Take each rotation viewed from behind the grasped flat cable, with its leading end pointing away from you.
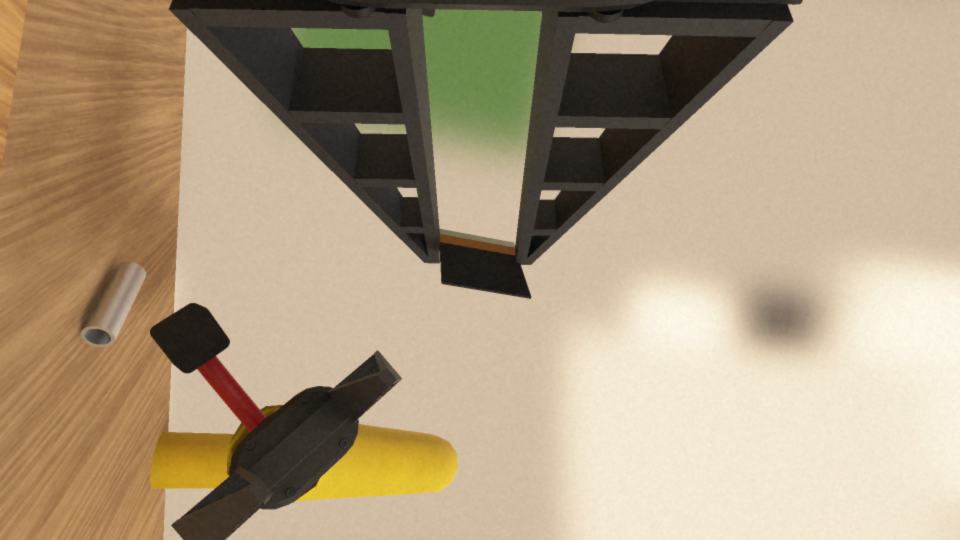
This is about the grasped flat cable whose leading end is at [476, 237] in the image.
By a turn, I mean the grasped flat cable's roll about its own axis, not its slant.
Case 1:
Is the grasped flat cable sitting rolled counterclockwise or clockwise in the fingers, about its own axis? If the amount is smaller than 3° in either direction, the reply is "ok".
clockwise

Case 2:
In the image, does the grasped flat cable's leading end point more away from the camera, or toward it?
away

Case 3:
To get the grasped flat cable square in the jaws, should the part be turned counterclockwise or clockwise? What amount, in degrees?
counterclockwise, 12°
